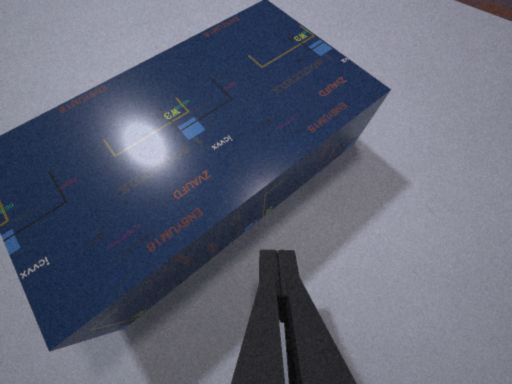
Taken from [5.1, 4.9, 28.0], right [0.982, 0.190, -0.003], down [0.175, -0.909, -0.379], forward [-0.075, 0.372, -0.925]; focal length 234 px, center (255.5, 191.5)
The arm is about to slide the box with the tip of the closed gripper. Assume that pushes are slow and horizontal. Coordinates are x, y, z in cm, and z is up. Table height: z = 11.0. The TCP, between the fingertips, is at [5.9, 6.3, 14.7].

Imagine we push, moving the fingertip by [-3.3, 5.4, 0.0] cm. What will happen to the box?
It slides, and turns counterclockwise by about 5° (seen from above).
